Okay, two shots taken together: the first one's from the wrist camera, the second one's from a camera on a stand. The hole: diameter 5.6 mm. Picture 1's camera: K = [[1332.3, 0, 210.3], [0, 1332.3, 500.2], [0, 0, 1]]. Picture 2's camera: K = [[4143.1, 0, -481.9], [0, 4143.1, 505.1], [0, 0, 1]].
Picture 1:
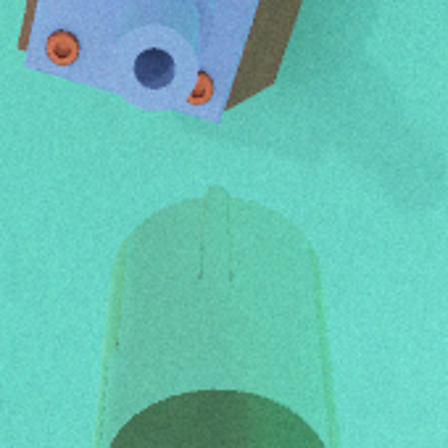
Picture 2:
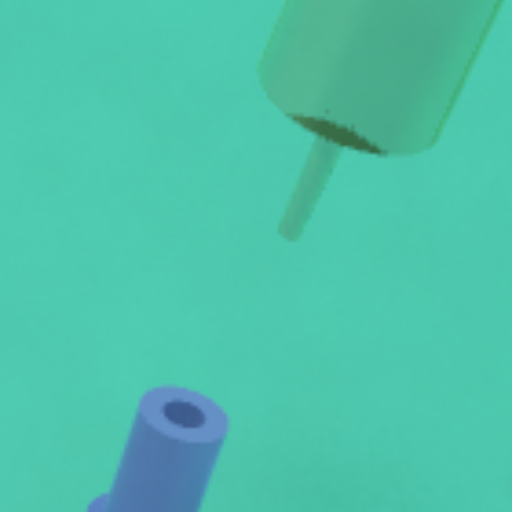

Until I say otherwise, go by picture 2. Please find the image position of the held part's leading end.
x=288, y=233

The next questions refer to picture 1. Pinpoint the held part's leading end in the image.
x=215, y=195

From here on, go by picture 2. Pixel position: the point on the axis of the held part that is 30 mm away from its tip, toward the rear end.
x=378, y=34

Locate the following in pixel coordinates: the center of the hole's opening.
x=184, y=414

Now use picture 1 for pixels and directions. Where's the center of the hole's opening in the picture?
x=154, y=68

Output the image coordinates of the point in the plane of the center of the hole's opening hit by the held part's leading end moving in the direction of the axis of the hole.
x=215, y=116

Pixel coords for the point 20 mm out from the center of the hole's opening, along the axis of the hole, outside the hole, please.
x=149, y=129

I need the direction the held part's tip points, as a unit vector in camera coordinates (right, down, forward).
[0.00, -0.68, 0.74]

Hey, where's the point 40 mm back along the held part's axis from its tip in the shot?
x=216, y=400

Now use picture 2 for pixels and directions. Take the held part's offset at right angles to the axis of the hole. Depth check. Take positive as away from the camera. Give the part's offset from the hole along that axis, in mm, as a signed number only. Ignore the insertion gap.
+9.2

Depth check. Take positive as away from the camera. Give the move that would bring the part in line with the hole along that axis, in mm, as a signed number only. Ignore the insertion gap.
-9.2

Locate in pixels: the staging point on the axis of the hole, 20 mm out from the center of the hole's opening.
x=228, y=286

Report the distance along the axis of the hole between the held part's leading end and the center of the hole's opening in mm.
24.3 mm

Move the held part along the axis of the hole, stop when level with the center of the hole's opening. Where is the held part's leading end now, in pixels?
x=233, y=388

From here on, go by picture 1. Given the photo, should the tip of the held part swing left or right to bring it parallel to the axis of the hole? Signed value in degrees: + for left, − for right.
0
